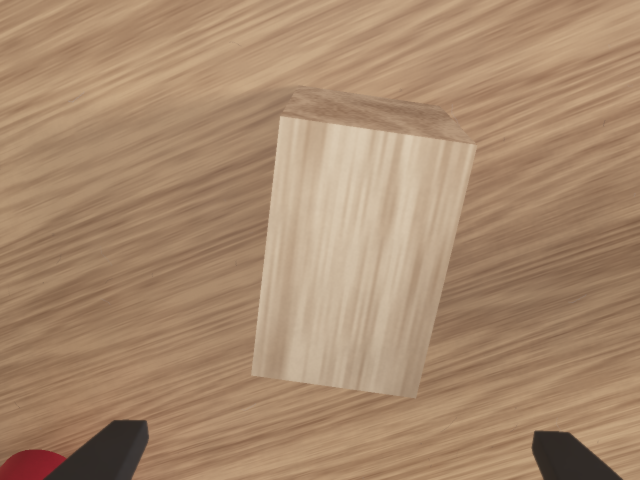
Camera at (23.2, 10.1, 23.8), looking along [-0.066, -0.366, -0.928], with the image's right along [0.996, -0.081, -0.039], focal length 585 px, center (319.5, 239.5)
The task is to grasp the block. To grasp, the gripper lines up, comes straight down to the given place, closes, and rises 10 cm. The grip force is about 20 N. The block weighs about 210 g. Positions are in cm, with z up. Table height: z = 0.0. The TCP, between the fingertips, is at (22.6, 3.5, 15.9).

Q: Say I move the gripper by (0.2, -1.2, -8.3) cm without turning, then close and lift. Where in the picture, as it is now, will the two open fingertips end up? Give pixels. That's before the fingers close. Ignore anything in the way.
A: (247, 278) and (456, 281)

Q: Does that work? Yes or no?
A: No

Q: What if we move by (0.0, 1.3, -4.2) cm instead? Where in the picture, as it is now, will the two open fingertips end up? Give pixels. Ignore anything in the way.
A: (195, 258) and (479, 263)

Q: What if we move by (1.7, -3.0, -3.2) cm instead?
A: (285, 435) and (560, 443)

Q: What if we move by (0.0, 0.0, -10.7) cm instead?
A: (246, 216) and (436, 219)

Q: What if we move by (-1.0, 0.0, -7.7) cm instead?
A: (196, 253) and (417, 257)
